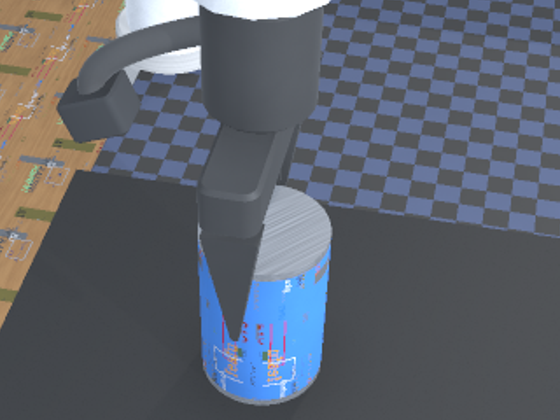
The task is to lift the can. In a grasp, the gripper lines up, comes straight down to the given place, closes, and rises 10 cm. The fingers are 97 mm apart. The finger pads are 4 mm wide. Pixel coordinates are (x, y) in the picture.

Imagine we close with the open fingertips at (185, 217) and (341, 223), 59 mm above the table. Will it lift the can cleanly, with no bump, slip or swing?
No
